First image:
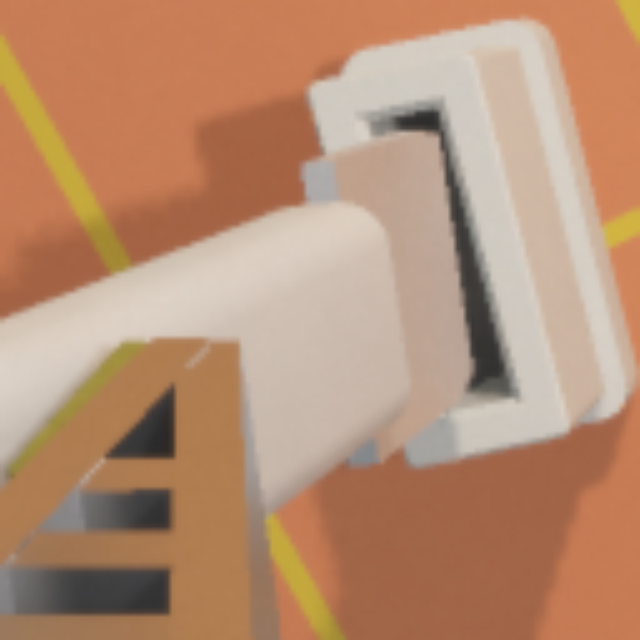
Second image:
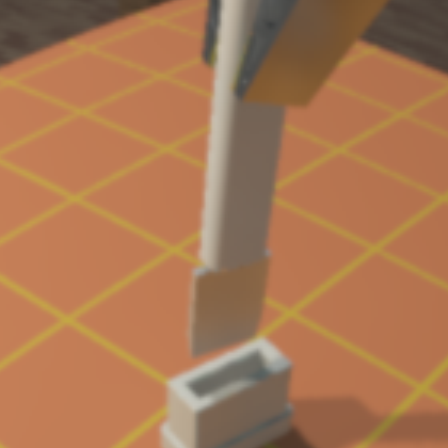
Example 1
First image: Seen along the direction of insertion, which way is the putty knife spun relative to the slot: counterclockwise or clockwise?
It's spun clockwise.

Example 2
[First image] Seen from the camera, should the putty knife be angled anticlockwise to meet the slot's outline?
Yes

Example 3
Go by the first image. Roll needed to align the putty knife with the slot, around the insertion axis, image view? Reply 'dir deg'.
ccw 6.6

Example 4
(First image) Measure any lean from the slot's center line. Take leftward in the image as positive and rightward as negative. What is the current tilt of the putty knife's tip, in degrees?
-1.8°

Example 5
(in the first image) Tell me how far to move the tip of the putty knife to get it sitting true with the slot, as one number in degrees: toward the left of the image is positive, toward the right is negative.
1.8°

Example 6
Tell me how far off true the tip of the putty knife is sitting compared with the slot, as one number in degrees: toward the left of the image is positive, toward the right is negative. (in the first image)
-1.8°

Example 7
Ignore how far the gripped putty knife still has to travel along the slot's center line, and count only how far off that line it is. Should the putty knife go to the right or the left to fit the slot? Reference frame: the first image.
It should go to the left.

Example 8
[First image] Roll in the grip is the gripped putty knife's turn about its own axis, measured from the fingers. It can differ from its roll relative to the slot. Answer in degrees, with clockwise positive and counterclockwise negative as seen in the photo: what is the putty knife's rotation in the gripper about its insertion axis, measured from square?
-5.8°

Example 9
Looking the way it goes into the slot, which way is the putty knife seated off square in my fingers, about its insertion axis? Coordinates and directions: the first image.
Counterclockwise

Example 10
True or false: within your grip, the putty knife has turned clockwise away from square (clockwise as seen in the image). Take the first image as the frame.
False

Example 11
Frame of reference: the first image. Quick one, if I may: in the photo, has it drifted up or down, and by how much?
Up, 1.7 mm
